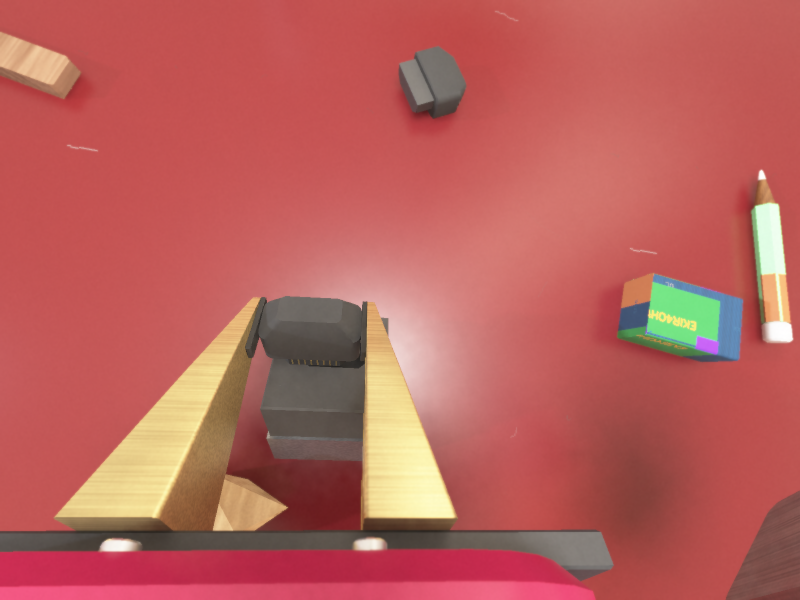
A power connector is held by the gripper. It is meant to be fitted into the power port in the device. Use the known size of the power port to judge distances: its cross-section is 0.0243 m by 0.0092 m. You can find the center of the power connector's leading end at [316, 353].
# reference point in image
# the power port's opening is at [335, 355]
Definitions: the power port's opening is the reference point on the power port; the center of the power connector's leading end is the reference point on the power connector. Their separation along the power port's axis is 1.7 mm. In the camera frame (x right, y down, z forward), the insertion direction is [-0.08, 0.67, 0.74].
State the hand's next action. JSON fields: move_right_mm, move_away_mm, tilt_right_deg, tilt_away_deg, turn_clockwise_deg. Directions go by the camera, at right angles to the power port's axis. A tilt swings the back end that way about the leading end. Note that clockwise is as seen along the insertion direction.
{"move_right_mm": 6.4, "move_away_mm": -0.4, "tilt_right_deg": 0, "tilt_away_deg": 6, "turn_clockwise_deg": 1}
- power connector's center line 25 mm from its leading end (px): [310, 312]
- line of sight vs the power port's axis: 34°
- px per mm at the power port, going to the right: 2.9
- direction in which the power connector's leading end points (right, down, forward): [-0.09, 0.59, 0.80]
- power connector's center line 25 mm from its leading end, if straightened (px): [311, 305]
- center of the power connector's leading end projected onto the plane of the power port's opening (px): [316, 356]
